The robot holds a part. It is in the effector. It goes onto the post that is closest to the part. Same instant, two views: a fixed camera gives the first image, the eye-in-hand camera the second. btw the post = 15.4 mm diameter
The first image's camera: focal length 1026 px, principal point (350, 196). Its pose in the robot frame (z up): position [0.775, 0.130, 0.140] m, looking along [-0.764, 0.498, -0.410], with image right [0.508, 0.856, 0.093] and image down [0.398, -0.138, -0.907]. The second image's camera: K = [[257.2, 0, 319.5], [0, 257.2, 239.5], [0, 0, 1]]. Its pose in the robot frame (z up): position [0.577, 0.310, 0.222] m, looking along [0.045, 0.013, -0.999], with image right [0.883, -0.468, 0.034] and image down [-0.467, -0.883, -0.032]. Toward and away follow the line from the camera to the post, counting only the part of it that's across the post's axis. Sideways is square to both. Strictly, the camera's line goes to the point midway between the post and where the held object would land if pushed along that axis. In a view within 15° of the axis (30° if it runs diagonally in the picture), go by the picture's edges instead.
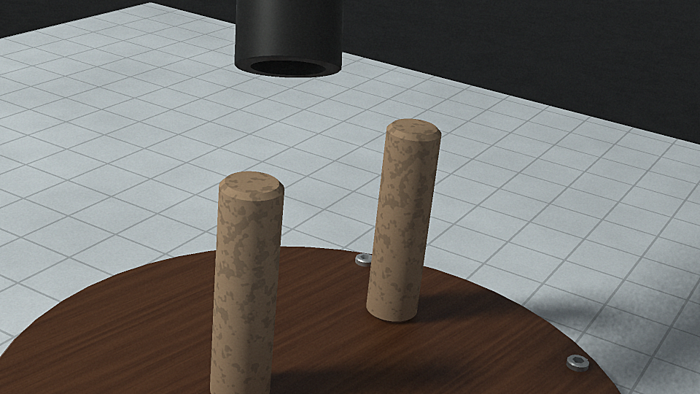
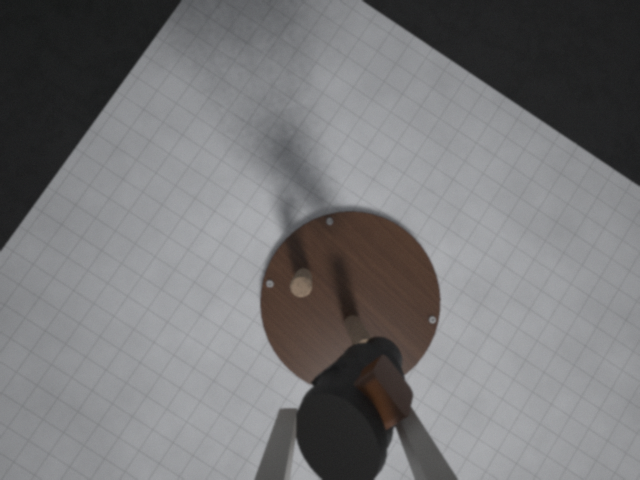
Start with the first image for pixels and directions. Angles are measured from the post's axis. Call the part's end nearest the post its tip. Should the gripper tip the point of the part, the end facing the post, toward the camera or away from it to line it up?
Away from it
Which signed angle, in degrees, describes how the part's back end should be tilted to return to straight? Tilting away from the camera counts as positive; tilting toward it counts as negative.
-28°
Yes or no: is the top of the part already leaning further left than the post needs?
yes
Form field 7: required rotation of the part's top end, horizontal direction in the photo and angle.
Right, 2°
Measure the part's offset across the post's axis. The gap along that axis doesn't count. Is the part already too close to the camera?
Yes
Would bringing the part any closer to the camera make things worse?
Yes
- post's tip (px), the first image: (252, 182)
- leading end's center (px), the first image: (288, 68)
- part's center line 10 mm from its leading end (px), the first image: (289, 23)
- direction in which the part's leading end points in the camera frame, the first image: [-0.03, 1.00, -0.07]
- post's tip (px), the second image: (366, 348)
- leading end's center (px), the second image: (381, 356)
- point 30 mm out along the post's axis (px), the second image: (377, 368)
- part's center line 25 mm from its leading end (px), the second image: (370, 377)
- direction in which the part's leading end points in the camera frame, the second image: [0.45, 0.00, 0.90]
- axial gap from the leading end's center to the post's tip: 29 mm
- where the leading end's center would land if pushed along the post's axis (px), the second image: (370, 338)
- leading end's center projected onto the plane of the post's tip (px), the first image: (279, 188)
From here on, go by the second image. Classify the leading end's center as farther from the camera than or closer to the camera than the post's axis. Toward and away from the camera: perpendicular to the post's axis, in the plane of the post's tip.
closer
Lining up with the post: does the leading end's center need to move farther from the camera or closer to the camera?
farther
